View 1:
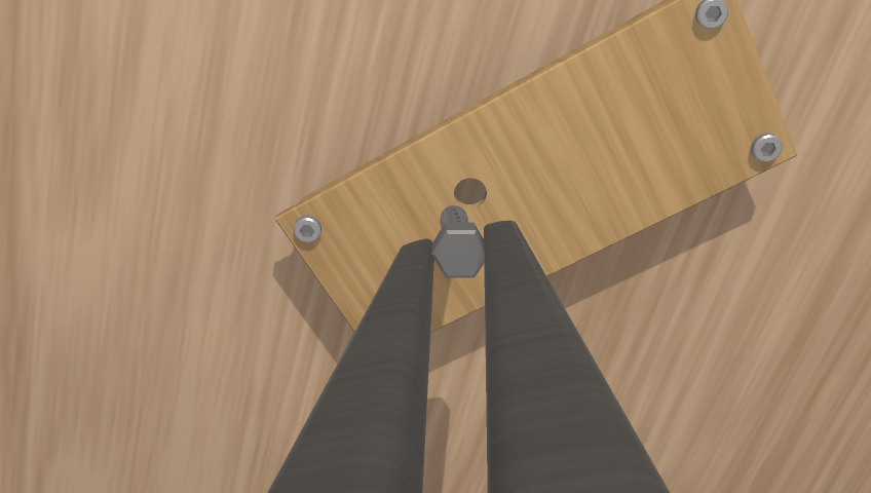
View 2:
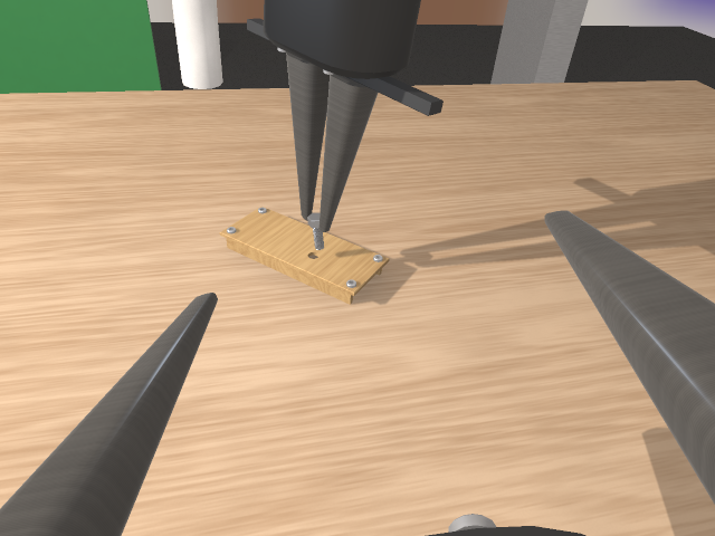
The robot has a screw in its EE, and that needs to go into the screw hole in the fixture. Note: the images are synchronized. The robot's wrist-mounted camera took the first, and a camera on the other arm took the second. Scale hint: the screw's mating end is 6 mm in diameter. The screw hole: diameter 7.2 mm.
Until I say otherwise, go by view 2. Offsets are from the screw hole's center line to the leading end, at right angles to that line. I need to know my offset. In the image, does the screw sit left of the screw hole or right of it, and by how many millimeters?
Right of it, 4 mm
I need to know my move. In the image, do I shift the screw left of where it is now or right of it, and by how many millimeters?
Left of it, 4 mm
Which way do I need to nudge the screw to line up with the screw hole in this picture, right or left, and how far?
Left, 4 mm
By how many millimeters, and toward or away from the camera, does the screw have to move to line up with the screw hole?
2 mm away from the camera.
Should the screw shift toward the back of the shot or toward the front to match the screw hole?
Toward the back
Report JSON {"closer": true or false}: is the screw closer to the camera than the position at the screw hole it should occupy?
{"closer": true}
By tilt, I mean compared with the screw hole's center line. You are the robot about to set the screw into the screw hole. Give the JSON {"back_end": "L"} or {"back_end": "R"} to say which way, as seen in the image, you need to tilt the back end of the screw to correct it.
{"back_end": "R"}
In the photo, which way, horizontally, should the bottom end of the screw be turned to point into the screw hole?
Left
